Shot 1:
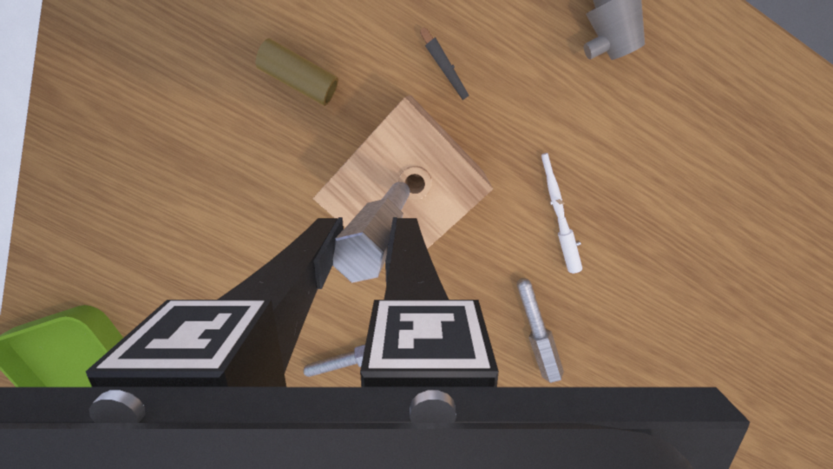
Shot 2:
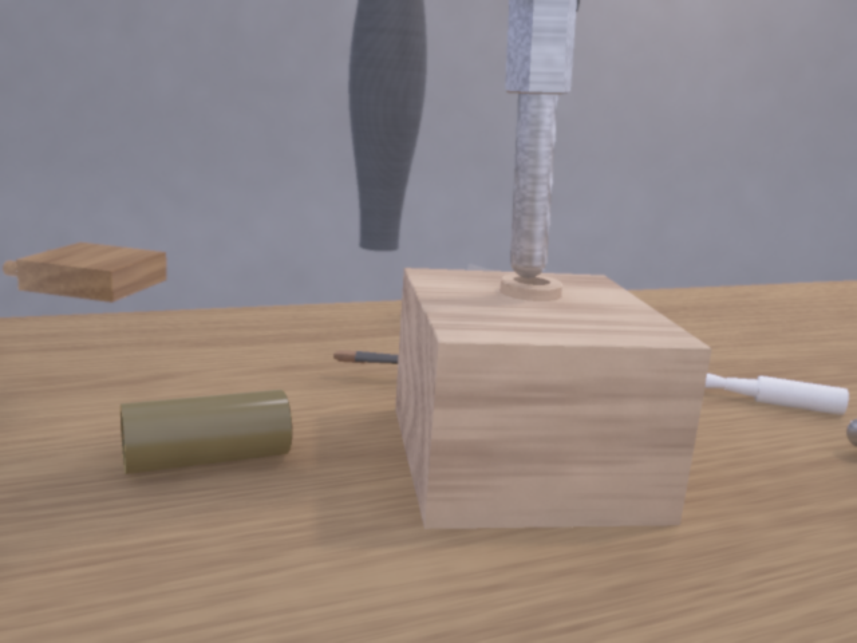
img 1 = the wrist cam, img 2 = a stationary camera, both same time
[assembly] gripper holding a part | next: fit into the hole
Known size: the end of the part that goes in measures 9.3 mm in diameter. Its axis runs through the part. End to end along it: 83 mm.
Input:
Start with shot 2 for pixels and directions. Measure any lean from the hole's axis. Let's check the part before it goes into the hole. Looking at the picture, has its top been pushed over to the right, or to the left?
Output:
Left
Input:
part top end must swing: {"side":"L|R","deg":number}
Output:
{"side":"R","deg":3}
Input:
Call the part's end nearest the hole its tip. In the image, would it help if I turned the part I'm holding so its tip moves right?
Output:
No
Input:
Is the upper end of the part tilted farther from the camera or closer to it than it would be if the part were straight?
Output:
closer
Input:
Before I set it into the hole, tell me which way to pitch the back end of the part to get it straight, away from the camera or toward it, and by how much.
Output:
Away from the camera by 2°
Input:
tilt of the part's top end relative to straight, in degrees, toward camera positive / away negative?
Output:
+2°
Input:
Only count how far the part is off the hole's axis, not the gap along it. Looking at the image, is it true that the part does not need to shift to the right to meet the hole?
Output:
No
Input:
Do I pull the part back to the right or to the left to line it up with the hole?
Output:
right
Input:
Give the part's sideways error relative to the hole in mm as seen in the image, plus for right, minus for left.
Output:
-1.2 mm
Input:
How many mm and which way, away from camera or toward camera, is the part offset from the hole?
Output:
6.6 mm toward the camera.
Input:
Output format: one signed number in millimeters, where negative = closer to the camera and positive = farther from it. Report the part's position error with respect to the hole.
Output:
-6.6
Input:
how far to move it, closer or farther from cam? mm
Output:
farther, 6.6 mm
